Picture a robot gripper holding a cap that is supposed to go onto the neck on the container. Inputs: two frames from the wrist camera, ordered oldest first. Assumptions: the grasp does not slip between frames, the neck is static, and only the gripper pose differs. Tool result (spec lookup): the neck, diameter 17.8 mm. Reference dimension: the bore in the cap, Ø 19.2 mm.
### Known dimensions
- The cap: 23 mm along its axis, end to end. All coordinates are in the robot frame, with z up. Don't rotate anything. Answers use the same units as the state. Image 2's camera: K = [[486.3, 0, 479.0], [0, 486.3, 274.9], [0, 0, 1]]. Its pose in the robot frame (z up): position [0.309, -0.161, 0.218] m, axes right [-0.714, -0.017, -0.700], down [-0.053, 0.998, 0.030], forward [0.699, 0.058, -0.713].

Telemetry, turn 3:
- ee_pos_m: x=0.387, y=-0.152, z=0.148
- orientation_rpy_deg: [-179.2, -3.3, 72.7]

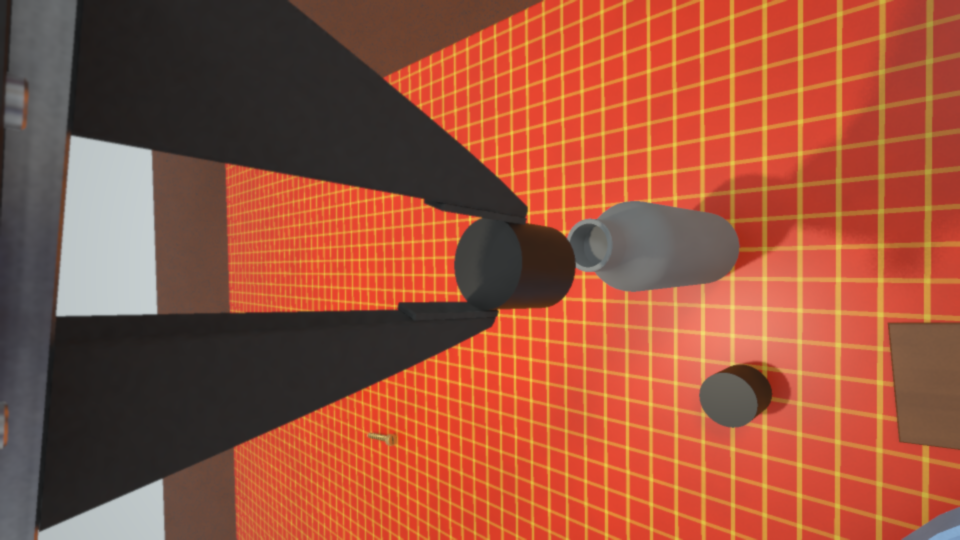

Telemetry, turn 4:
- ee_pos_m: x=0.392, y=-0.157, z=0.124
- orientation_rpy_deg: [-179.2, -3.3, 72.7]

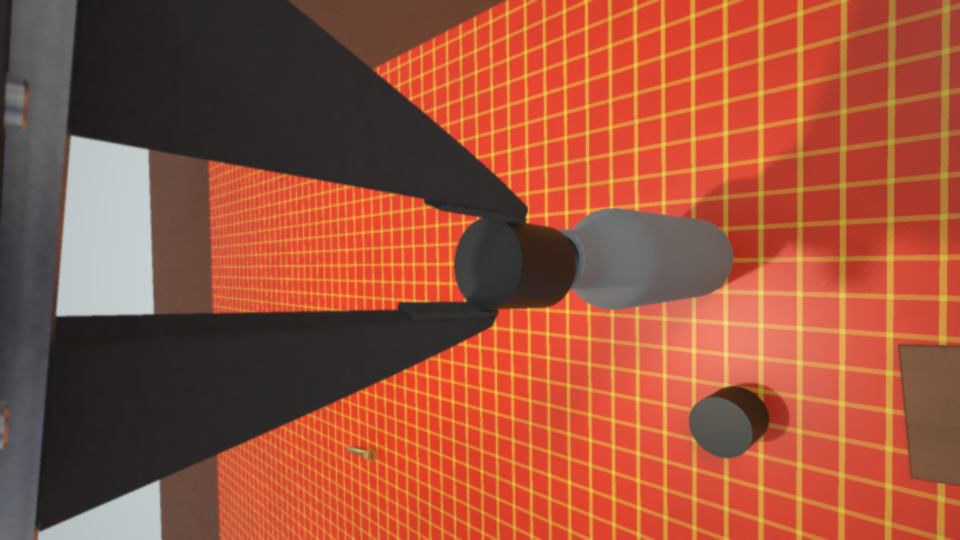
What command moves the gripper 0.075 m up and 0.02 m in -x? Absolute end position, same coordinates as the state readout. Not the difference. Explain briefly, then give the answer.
Now at x=0.392, y=-0.157, z=0.124
Move by x=-0.020, y=0.000, z=0.075
x: 0.392 - 0.020 = 0.372
y: -0.157 + 0.000 = -0.157
z: 0.124 + 0.075 = 0.199
Answer: x=0.372, y=-0.157, z=0.199
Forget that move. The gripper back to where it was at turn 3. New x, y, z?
x=0.387, y=-0.152, z=0.148
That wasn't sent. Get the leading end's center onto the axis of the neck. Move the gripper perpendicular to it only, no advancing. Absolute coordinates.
x=0.392, y=-0.159, z=0.124
